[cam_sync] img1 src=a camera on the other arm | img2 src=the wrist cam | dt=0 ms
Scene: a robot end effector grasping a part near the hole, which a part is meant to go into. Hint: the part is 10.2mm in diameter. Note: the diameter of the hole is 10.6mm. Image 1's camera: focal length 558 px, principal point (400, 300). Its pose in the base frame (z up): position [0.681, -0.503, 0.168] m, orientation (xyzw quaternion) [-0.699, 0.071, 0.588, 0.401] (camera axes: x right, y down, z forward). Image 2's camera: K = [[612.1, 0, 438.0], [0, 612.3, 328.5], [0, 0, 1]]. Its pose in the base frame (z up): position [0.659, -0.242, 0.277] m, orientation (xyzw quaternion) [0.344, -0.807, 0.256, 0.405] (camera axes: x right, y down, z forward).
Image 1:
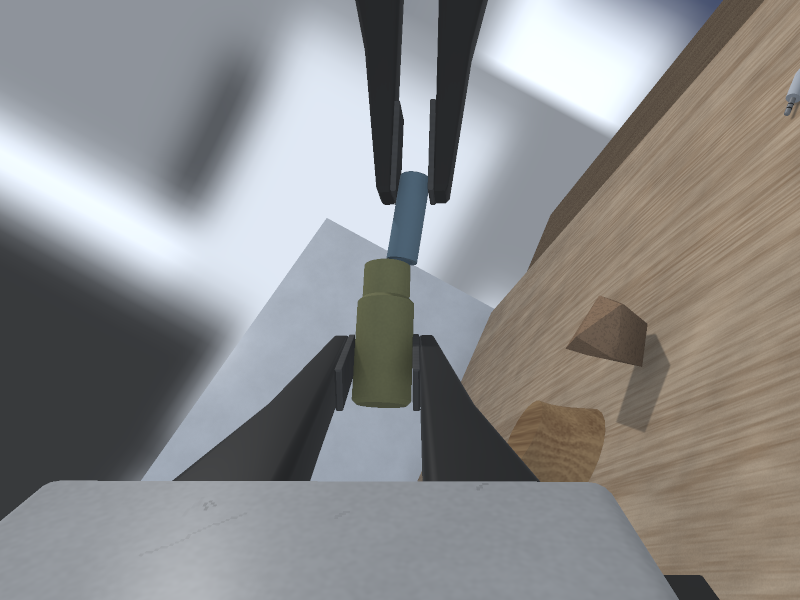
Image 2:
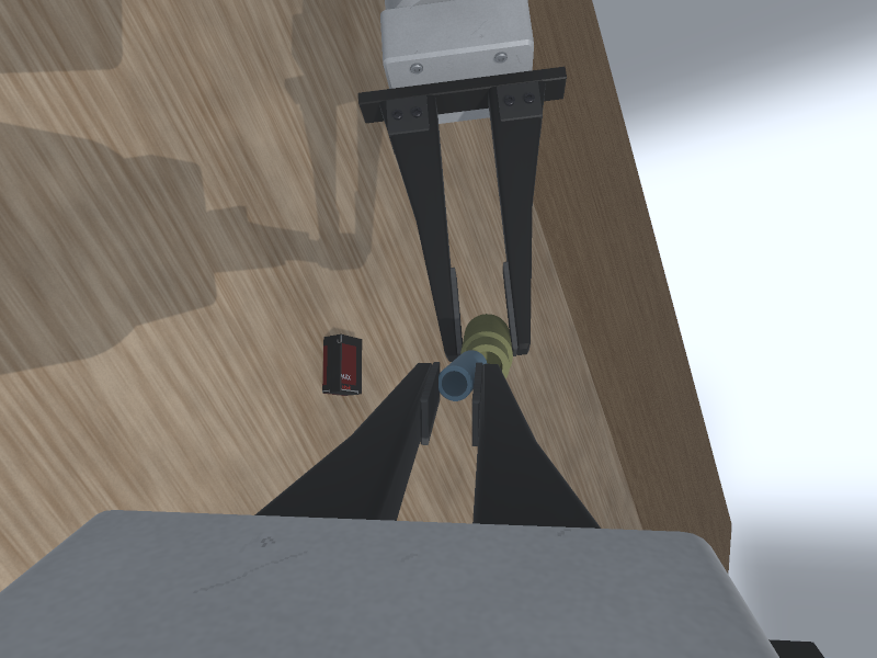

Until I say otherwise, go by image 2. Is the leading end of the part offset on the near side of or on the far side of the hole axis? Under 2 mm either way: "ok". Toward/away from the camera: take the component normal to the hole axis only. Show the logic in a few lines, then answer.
Image 2: tip at (471, 365), hole at (486, 366)
Image 1: tip at (401, 261), hole at (387, 267)
Let g be the gap along the axis, d the offset away from image 2's camera, and s the offset to the right in image 2
s ≈ -4.8 mm
In image 2 it looks -0.3 mm out along the axis: 0.28 g + 0.96 d + 0.04 s = -0.3
In image 1 it looks 2.1 mm out along the axis: 0.94 g - 0.34 d - 0.08 s = 2.1
Solving: g = 1.6 mm, d = -0.6 mm
So: ok

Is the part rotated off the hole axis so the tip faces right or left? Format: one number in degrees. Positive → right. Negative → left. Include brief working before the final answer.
Tip at (471, 365)
20 mm back along its center line: (460, 377)
If it were straight, that would be at (469, 384)
The difference has a component of 9.7 px left
At about 3.39 px/mm, that's 9.7 / 3.39 = 2.9 mm
Its rear end leans asin(2.9 / 20) = 8° that way, so its tip points right
So: 8

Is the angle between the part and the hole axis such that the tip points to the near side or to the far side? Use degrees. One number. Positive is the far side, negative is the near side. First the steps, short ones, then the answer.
Tip at (471, 365)
20 mm back along its center line: (460, 377)
If it were straight, that would be at (469, 384)
The difference has a component of 6.1 px to the near side
At about 3.24 px/mm, that's 6.1 / 3.24 = 1.9 mm
Its rear end leans asin(1.9 / 20) = 5° that way, so its tip points to the far side
So: 5

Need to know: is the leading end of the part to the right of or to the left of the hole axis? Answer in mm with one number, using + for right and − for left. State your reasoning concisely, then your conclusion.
Tip at (471, 365), hole at (486, 366)
Gap along the axis ≈ 1.7 mm
Pushed straight in, it lands at (472, 364)
Its miss has a component of 14.5 px left
Scale that way ≈ 3.04 px/mm
Offset = 14.5 / 3.04 = 4.8 mm
So: -4.8
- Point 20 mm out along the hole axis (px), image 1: (390, 211)
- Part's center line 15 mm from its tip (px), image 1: (408, 217)
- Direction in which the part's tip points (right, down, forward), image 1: [-0.16, 0.97, -0.17]
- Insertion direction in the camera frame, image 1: [-0.04, 0.96, -0.29]
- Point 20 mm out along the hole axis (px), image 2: (485, 385)
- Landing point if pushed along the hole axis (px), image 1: (401, 265)

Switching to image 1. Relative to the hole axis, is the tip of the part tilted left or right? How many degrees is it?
7° left
